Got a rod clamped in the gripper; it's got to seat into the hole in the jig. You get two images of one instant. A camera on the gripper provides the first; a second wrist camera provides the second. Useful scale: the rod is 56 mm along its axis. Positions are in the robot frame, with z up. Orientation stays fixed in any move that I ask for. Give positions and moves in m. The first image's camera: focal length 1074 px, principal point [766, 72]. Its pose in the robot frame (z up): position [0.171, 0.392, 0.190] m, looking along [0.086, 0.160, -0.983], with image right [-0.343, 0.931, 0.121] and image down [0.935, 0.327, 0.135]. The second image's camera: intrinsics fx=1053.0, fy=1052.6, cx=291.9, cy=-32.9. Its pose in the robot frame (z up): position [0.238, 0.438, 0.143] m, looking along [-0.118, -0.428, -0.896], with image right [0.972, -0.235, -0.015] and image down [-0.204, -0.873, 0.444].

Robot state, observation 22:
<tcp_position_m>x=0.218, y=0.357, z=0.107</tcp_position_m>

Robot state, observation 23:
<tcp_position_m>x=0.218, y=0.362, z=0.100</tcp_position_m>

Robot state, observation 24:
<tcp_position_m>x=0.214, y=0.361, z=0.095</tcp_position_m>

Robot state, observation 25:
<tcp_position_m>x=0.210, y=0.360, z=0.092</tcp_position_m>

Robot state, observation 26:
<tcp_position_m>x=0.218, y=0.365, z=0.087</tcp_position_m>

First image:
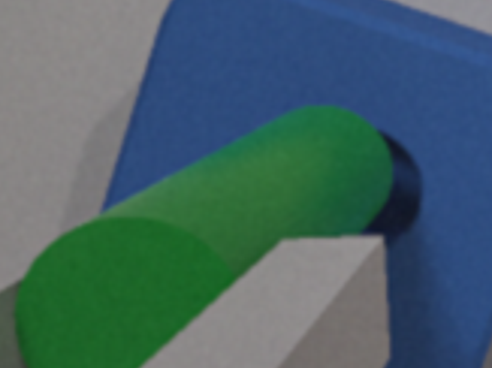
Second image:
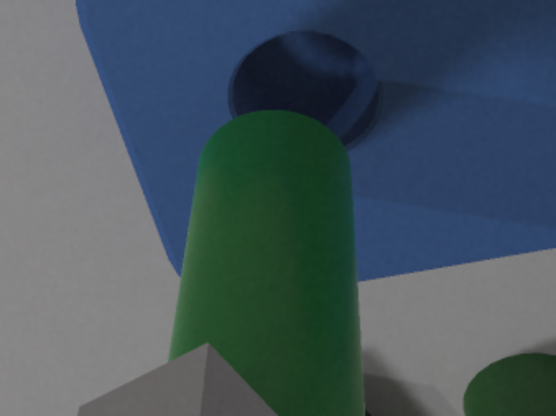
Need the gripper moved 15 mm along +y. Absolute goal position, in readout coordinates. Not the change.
x=0.218, y=0.380, z=0.087
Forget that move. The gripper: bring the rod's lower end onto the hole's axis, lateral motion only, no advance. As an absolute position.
x=0.222, y=0.368, z=0.087
